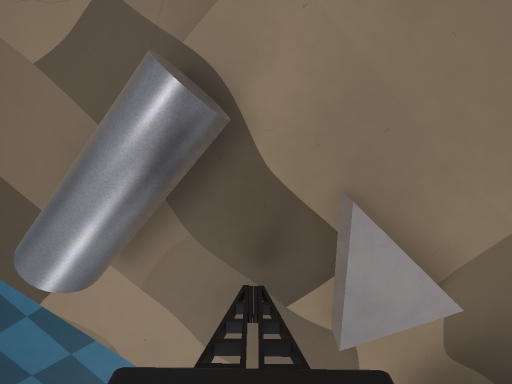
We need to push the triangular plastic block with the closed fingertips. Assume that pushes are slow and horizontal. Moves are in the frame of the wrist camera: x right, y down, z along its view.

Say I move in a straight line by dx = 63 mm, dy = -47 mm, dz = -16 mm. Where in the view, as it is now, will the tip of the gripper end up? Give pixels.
(392, 198)

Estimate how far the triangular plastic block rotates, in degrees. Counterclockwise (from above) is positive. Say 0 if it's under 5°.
-28

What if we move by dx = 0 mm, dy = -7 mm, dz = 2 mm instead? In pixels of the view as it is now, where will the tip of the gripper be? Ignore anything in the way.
(253, 273)

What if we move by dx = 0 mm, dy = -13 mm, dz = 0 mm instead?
(253, 263)

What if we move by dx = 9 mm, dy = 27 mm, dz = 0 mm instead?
(269, 341)

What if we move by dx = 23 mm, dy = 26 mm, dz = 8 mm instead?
(295, 332)
